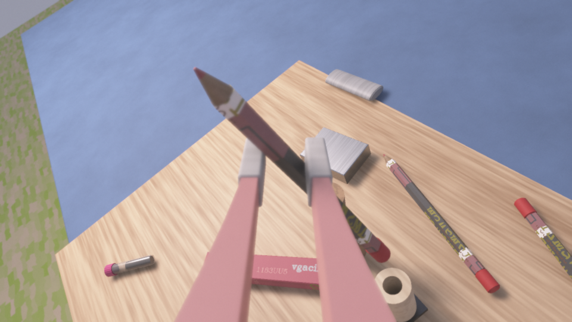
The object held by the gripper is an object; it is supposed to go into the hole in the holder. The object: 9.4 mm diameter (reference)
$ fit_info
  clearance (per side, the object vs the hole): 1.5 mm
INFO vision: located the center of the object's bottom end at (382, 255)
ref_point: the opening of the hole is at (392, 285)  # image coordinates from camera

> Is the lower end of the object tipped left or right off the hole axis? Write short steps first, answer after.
Lower end at (382, 255)
50 mm back along its center line: (342, 215)
If it were straight, that would be at (366, 207)
The difference has a component of 25.1 px left
At about 2.26 px/mm, that's 25.1 / 2.26 = 11.1 mm
Its upper end leans asin(11.1 / 50) = 13° that way, so its lower end points right
Answer: right
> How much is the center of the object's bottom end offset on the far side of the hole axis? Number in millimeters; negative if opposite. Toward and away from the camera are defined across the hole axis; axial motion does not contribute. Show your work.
Lower end at (382, 255), hole at (392, 285)
Gap along the axis ≈ 51.7 mm
Pushed straight in, it lands at (394, 288)
Its miss has a component of 4.2 px towards the camera
Scale that way ≈ 1.57 px/mm
Offset = 4.2 / 1.57 = 2.7 mm
Answer: -2.7
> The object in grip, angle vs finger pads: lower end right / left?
right
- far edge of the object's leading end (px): (380, 249)
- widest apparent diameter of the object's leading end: 14 px
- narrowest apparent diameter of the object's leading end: 13 px
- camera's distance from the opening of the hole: 26.5 cm
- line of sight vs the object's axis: 29 degrees
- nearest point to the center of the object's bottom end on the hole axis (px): (380, 251)
